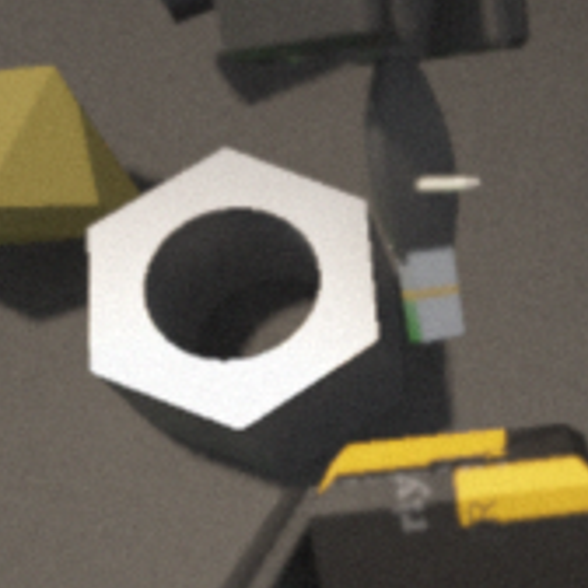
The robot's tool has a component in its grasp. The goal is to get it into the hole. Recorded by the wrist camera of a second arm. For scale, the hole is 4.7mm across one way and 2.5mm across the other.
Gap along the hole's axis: 11.5 mm

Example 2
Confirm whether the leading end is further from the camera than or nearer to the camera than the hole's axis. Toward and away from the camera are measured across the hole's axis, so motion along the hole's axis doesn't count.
Nearer
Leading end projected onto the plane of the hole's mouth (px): (457, 466)

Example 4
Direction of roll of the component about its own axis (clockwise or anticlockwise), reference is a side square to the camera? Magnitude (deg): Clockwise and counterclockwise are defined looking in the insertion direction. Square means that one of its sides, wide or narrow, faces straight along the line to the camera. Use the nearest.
Hard to tell from this view: probably between 18.0° anticlockwise and 51.0° anticlockwise. I'd look again from closer, or from another side.
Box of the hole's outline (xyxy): [430, 453, 484, 465]
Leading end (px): (437, 337)
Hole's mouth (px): (458, 459)
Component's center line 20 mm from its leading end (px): (399, 85)

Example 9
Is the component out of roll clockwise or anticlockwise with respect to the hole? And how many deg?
Hard to tell from this view: probably between 9.0° anticlockwise and 42.0° anticlockwise. I'd look again from closer, or from another side.
